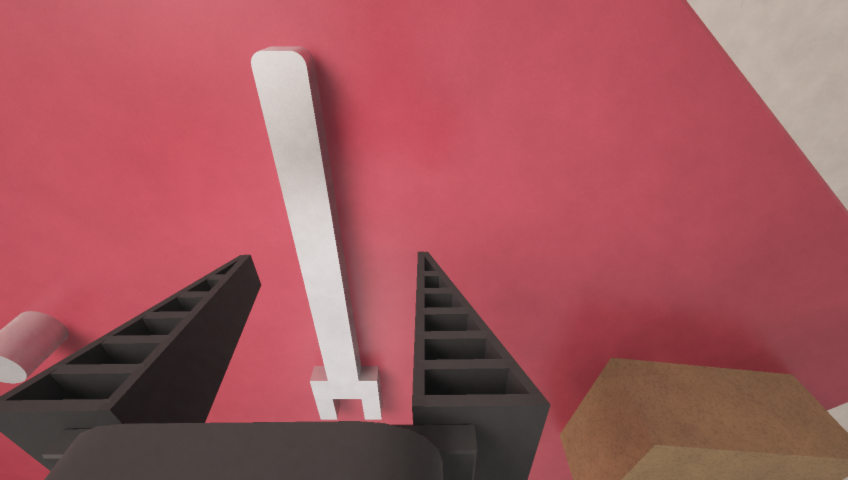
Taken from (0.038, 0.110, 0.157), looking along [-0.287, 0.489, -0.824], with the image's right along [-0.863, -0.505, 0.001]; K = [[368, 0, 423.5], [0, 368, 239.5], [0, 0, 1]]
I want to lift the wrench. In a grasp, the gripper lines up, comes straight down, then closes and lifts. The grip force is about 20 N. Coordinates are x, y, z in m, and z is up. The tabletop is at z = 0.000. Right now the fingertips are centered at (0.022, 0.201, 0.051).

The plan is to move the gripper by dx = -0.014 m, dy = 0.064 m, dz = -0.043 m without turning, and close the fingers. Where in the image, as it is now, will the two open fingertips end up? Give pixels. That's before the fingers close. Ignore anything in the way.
(277, 307) and (384, 306)

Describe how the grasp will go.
It's held firmly, and lifts cleanly.
